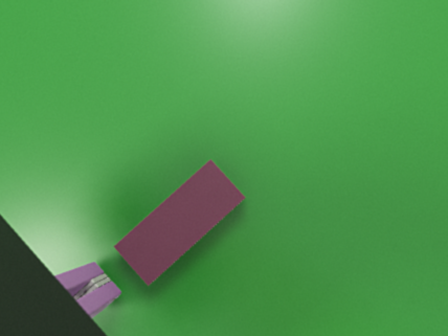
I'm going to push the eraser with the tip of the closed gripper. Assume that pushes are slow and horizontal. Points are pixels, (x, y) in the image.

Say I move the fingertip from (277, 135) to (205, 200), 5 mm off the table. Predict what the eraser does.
It slides along with almost no turn.
